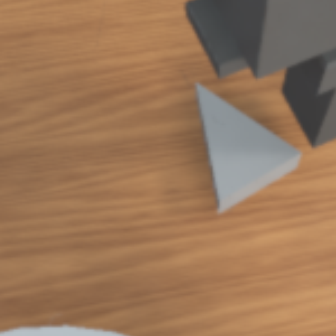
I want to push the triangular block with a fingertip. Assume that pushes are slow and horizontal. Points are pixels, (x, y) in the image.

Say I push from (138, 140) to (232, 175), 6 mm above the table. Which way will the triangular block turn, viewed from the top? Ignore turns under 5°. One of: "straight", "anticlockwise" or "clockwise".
anticlockwise

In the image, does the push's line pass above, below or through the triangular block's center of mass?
Below it

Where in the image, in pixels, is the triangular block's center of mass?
(237, 151)

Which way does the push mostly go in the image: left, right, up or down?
right
